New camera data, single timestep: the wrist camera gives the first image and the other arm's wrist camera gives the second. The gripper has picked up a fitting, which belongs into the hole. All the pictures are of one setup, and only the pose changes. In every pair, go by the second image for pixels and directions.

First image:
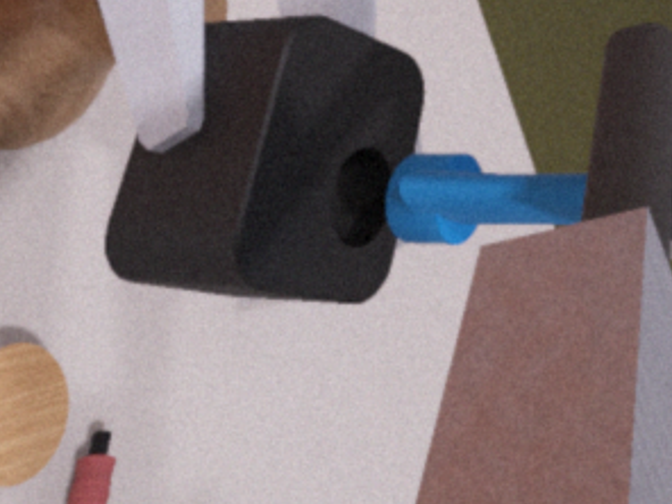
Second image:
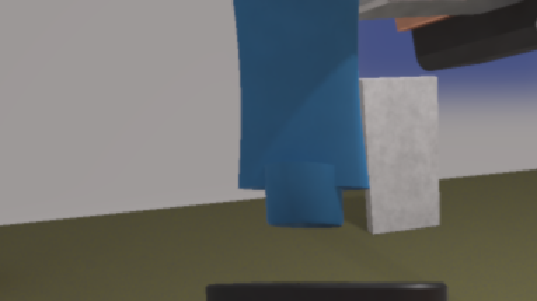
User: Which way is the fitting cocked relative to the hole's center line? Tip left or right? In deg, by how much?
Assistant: 0°
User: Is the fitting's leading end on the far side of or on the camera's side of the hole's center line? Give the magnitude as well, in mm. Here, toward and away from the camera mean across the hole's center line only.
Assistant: 0 mm
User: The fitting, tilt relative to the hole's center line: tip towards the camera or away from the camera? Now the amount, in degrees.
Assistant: 0°

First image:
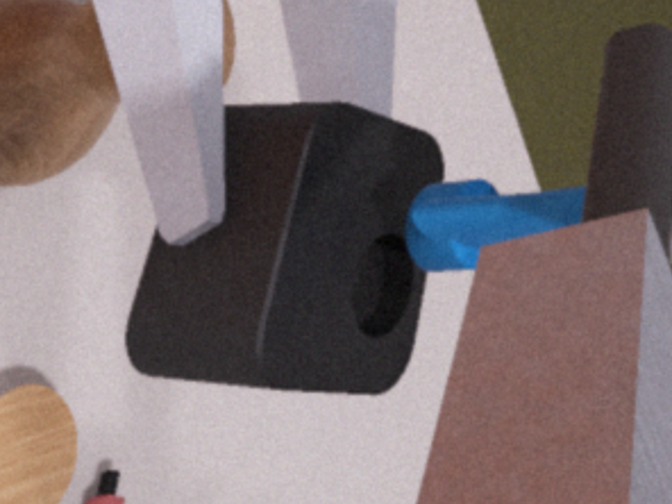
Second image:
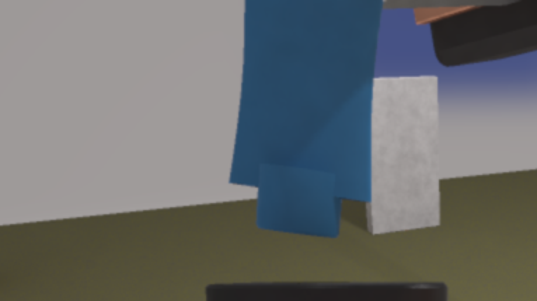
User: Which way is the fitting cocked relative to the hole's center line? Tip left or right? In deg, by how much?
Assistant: 6° left
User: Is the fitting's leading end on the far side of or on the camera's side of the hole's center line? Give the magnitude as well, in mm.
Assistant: 8 mm to the camera's side
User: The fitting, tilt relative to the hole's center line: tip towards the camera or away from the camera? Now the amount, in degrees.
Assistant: 5° away

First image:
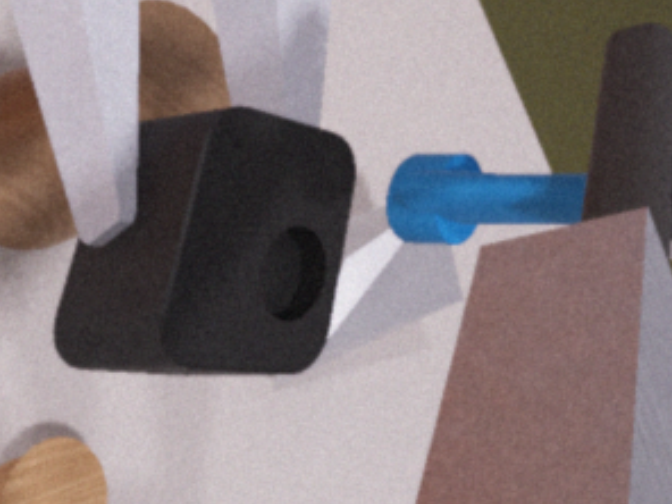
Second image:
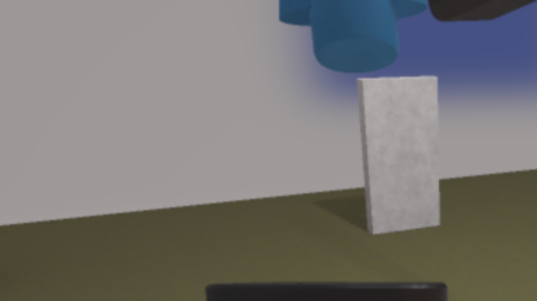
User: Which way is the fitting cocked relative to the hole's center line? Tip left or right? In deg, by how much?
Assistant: 4° right
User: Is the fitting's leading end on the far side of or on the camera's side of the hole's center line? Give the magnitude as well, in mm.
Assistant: 9 mm to the camera's side
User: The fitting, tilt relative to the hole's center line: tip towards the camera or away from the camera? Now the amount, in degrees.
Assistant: 5° towards

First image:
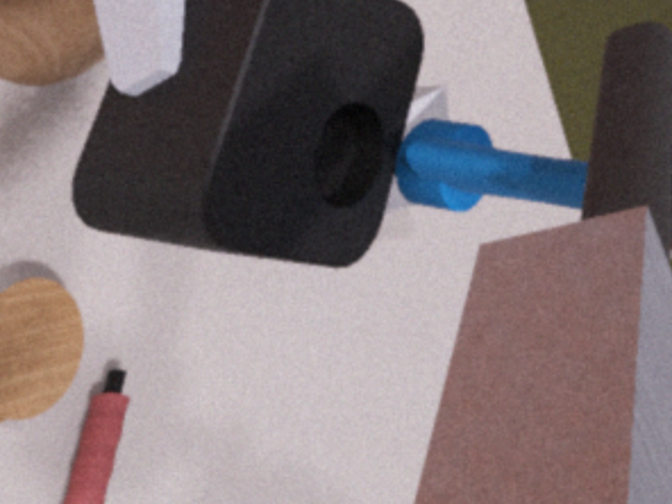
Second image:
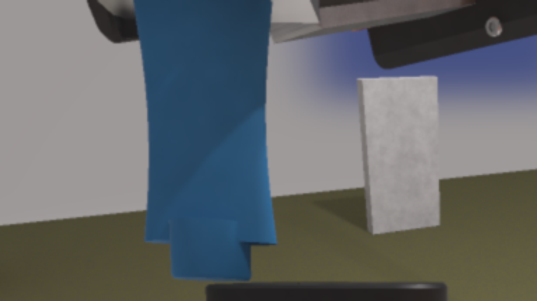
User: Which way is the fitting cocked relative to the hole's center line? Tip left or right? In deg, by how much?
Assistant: 2° left
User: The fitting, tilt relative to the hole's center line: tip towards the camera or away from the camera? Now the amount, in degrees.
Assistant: 3° towards

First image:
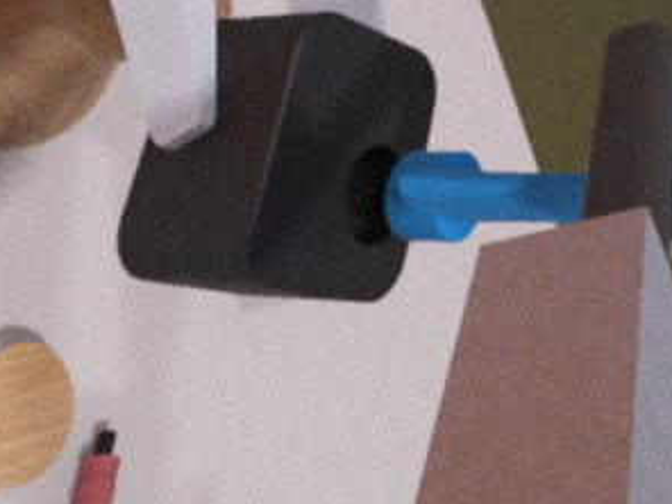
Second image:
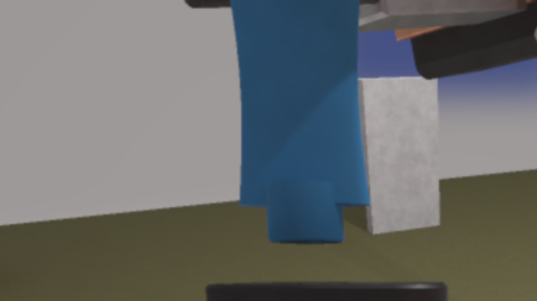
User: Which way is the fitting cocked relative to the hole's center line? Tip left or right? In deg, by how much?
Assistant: 0°
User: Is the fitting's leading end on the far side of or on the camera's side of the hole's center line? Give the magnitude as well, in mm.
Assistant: 0 mm
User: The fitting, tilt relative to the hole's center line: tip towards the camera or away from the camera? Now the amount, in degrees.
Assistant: 0°
